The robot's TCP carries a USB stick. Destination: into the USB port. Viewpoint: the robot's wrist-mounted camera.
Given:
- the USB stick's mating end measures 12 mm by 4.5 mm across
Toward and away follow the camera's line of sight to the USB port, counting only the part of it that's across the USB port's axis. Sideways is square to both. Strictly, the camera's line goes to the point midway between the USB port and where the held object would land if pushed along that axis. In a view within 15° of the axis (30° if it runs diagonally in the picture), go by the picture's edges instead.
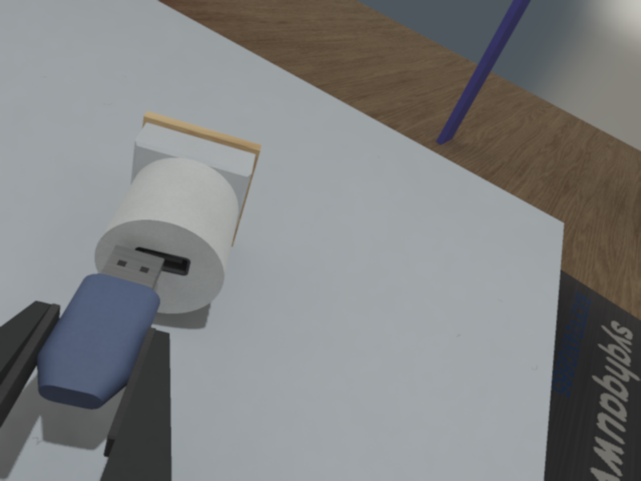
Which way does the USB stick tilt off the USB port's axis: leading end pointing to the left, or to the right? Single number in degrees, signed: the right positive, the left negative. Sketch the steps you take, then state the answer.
Leading end at (139, 257)
30 mm back along its center line: (91, 355)
If it were straight, that would be at (96, 355)
The difference has a component of 4.5 px to the left
At about 5.32 px/mm, that's 4.5 / 5.32 = 0.8 mm
Its back end leans asin(0.8 / 30) = 2° that way, so its leading end points to the right
Final answer: +2

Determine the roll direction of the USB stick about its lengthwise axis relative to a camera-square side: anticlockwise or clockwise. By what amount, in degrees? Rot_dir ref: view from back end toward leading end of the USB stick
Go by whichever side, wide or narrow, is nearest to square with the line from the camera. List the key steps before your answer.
Across its leading end, its midline runs from (115, 250) to (163, 264)
Square to the camera, that would run from (115, 247) to (162, 267)
So it's rolled about 10° anticlockwise
Final answer: Anticlockwise, 10°

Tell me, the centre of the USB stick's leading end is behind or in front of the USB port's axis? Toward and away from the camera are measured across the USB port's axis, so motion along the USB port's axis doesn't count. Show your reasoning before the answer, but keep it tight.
Leading end at (139, 257), USB port at (162, 261)
Gap along the axis ≈ 2.2 mm
Pushed straight in, it lands at (142, 251)
Its miss has a component of 2.5 px toward the viewer
Scale that way ≈ 2.81 px/mm
Offset = 2.5 / 2.81 = 0.9 mm
Final answer: In front

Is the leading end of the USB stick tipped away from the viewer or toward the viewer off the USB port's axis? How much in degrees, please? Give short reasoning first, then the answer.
If it were straight, the USB stick would be seen about 45° from end-on
It's seen about 46° from end-on
Its back end leans 46 - 45 = 1° away from the viewer, so its leading end points toward the viewer
Final answer: Toward, 1°
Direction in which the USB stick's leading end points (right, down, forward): [0.02, -0.64, 0.77]
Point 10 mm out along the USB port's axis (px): (151, 288)
